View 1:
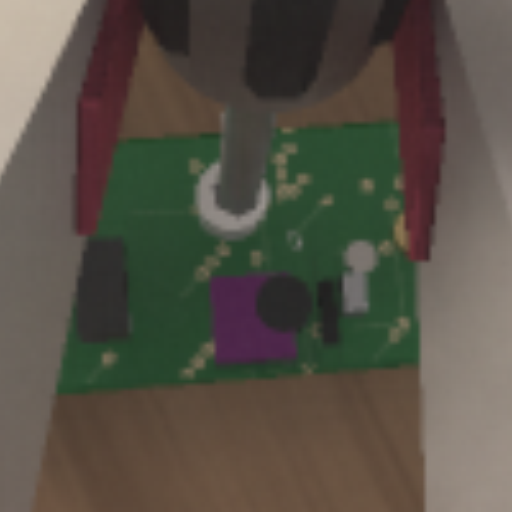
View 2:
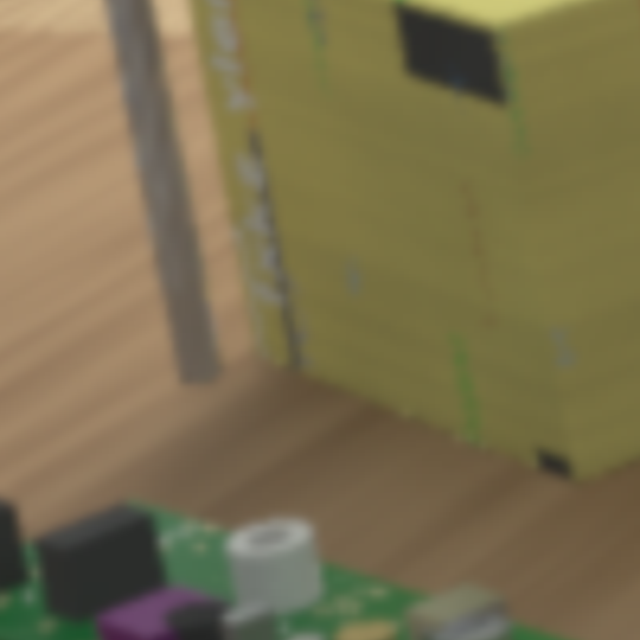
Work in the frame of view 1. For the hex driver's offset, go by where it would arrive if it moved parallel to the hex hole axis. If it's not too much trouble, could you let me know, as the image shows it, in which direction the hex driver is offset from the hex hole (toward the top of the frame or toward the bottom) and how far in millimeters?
Toward the bottom of the frame, 4.0 mm

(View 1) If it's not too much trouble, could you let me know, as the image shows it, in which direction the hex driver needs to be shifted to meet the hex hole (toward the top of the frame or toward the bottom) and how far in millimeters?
Toward the top of the frame, 4.0 mm
